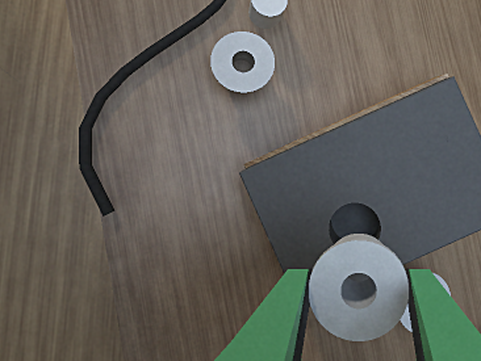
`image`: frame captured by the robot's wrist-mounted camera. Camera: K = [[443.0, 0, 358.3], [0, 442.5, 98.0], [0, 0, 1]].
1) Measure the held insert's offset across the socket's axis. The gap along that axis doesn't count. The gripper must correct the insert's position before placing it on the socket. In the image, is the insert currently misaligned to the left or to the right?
To the right
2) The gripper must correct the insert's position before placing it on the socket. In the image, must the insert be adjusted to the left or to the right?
To the left
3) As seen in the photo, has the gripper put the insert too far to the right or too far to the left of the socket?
It has put it too far to the right.
